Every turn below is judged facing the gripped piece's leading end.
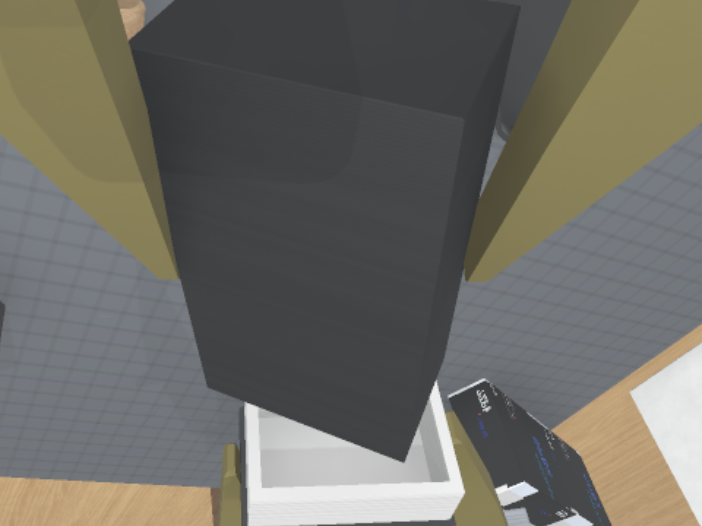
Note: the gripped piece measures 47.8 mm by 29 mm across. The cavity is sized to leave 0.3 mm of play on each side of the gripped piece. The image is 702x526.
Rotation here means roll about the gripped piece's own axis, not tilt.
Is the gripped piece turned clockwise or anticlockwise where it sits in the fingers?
Anticlockwise
